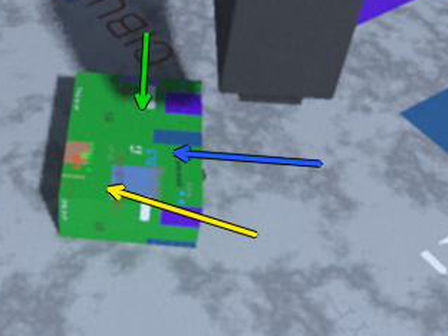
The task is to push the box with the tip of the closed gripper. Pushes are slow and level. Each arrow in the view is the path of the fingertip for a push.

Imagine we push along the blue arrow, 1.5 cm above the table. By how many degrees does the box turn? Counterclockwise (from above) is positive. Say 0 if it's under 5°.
0

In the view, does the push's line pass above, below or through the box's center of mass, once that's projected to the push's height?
Through it

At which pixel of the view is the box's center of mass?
[133, 155]

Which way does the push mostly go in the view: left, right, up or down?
left
